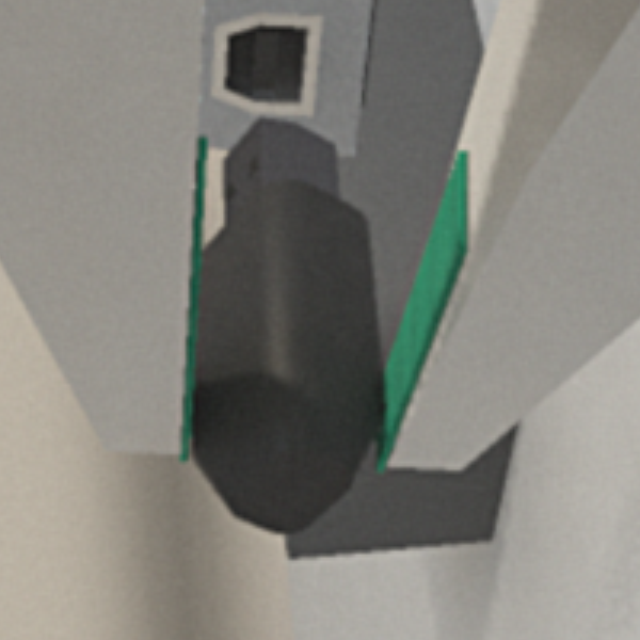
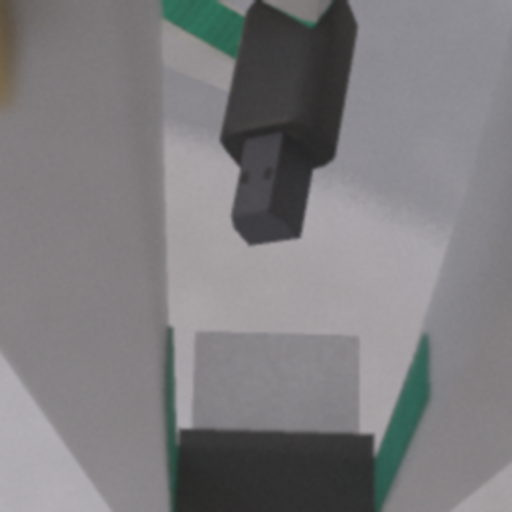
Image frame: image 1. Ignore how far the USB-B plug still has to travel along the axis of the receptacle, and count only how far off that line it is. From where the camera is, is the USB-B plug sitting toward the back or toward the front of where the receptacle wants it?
front
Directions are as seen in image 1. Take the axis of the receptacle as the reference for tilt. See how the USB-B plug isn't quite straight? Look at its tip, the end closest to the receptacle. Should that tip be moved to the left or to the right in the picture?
Right
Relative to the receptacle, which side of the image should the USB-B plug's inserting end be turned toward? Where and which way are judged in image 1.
Right
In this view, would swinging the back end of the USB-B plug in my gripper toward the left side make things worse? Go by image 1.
No
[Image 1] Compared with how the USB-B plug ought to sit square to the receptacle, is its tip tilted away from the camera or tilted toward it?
Toward it
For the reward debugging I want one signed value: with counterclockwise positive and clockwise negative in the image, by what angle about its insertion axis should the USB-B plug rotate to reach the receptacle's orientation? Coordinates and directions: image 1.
31°
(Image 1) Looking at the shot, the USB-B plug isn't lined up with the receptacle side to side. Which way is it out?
Right
